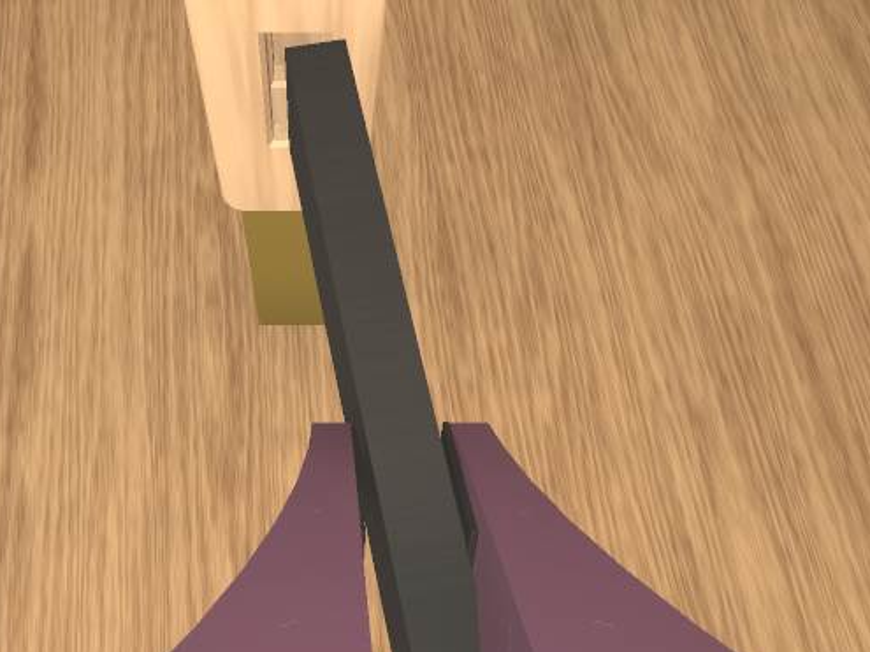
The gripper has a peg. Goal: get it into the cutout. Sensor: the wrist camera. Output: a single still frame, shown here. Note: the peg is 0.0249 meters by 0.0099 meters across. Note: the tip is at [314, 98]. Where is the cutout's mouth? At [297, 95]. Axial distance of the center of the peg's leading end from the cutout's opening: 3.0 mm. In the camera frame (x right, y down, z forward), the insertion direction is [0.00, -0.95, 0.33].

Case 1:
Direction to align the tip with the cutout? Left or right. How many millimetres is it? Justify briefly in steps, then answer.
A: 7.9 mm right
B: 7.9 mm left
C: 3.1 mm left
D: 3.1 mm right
Tip at [314, 98], cutout at [297, 95]
Gap along the axis ≈ 3.0 mm
Pushed straight in, it lands at [314, 85]
Its miss has a component of 17.1 px right
Scale that way ≈ 5.57 px/mm
Offset = 17.1 / 5.57 = 3.1 mm
Answer: C
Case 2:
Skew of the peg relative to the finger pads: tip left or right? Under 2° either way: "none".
left
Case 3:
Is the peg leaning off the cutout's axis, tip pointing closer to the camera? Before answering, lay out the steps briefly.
If it were straight, the peg would be seen about 47° from end-on
It's seen about 51° from end-on
Its back end leans 51 - 47 = 4° farther from the camera, so its tip points closer to the camera
Answer: yes
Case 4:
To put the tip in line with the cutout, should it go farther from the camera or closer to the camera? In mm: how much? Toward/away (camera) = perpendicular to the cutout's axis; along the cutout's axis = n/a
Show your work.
Tip at [314, 98], cutout at [297, 95]
Gap along the axis ≈ 3.0 mm
Pushed straight in, it lands at [314, 85]
Its miss has a component of 11.0 px closer to the camera
Scale that way ≈ 4.26 px/mm
Offset = 11.0 / 4.26 = 2.6 mm
Answer: 2.6 mm farther
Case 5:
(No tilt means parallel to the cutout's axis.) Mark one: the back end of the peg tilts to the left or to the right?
right
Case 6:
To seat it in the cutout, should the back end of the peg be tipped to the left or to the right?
left
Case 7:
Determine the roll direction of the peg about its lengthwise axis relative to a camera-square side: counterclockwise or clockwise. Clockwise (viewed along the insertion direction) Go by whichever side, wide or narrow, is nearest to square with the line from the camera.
clockwise
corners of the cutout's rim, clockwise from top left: [264, 37], [327, 37], [325, 144], [272, 144]
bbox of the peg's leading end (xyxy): [284, 38, 345, 147]
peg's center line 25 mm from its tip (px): [341, 221]
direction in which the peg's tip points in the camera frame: [-0.18, -0.95, 0.26]
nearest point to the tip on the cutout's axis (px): [297, 108]
